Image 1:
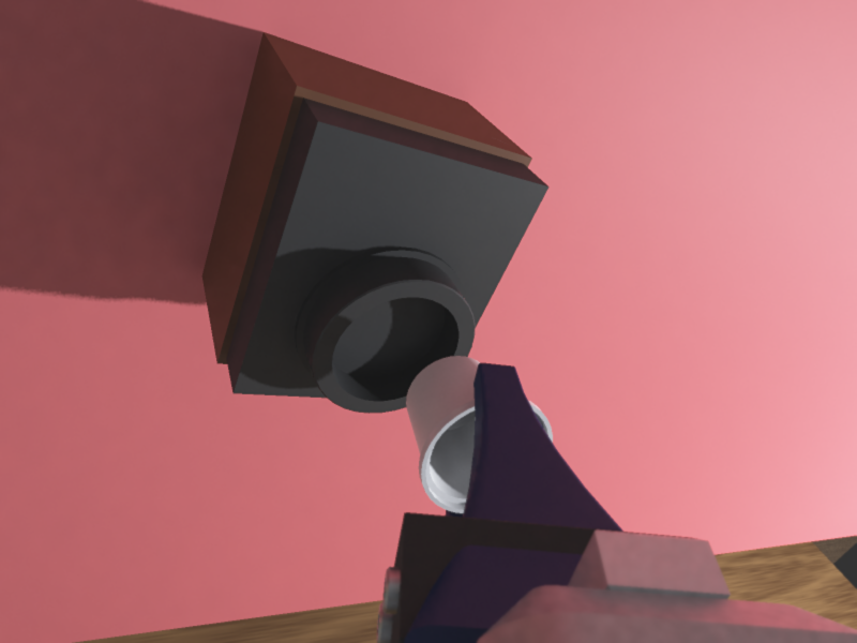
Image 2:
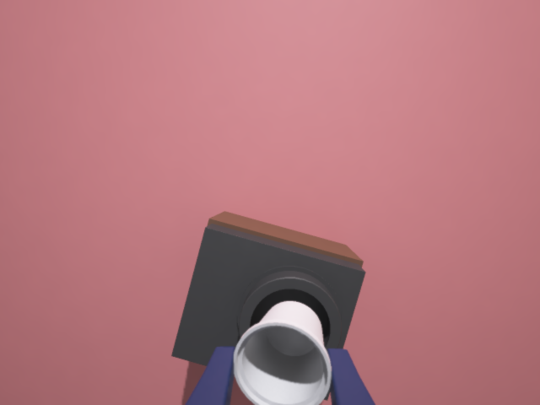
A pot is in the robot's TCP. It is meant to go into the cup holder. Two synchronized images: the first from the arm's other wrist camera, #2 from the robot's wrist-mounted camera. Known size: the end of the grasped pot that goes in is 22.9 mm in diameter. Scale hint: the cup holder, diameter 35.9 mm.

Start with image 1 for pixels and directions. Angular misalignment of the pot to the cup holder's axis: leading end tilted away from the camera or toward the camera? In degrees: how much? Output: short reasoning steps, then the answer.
Leading end at [449, 395]
10 mm back along its center line: [463, 417]
If it were straight, that would be at [465, 423]
The difference has a component of 4.7 px toward the camera
At about 2.52 px/mm, that's 4.7 / 2.52 = 1.9 mm
Its tail end leans asin(1.9 / 10) = 11° that way, so its leading end points away from the camera
=> away, 11 degrees
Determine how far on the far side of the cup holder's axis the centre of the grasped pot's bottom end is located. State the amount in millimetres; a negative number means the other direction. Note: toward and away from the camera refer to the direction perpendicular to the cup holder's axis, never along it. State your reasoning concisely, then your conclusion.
Image 1: leading end at [449, 395], cup holder at [397, 352]
Image 2: leading end at [292, 329], cup holder at [290, 328]
Let g be the gap along the axis, d the offset away from image 1's camera, and s the offset to the right in image 1
s ≈ 6.7 mm
In image 1 it looks 15.6 mm out along the axis: 0.71 g + 0.71 d - 0.02 s = 15.6
In image 2 it looks 0.9 mm across the axis (right is positive): 0.91 d - 0.42 s = 0.9
Solving: g = 18.1 mm, d = 4.1 mm
=> +4.1
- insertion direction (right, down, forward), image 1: [-0.35, -0.60, 0.72]
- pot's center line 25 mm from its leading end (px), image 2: [280, 368]
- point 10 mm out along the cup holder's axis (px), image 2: [290, 339]
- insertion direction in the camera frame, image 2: [0.03, -0.06, 1.00]
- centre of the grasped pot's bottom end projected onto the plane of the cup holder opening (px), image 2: [291, 311]
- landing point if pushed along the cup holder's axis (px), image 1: [424, 349]
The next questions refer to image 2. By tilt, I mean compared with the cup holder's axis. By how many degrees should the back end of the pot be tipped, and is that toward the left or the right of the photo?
10°, toward the right.
